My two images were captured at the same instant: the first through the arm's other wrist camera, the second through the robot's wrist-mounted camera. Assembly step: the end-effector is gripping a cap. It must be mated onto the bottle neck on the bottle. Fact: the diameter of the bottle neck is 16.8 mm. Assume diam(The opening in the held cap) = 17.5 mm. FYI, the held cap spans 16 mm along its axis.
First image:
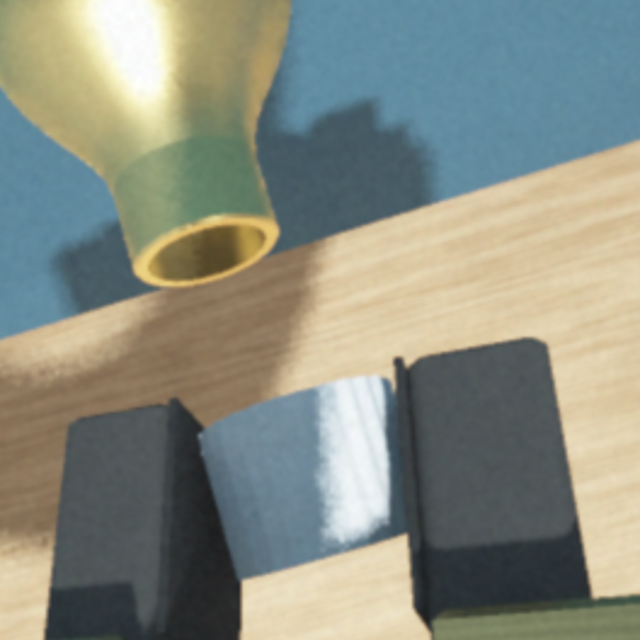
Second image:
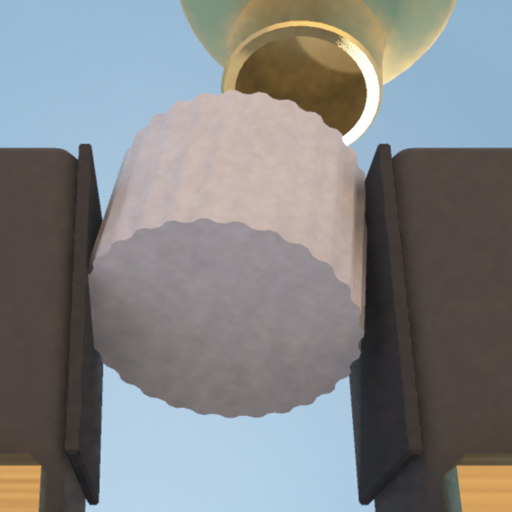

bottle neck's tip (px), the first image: [207, 254]
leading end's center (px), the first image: [294, 411]
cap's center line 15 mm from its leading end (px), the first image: [333, 542]
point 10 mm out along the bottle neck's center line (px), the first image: [232, 338]
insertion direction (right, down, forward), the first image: [-0.28, -0.96, 0.10]
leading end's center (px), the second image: [241, 196]
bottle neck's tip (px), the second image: [300, 95]
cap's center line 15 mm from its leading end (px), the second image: [220, 317]
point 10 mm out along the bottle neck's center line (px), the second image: [293, 152]
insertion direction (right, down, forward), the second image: [0.16, -0.68, 0.71]
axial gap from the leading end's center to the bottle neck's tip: 19.7 mm
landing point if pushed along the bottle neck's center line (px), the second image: [263, 76]
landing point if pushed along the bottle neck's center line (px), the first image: [245, 245]
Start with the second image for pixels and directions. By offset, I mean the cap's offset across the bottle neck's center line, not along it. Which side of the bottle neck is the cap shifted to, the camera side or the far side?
The camera side, 1.6 mm.
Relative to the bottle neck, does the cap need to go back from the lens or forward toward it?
Back from the lens, 1.6 mm.
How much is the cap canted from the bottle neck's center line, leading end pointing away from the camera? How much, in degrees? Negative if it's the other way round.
0
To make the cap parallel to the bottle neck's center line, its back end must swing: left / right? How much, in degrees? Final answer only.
0 degrees
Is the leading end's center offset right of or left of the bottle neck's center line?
left
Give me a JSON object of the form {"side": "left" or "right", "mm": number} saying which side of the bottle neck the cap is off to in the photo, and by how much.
{"side": "left", "mm": 4.1}
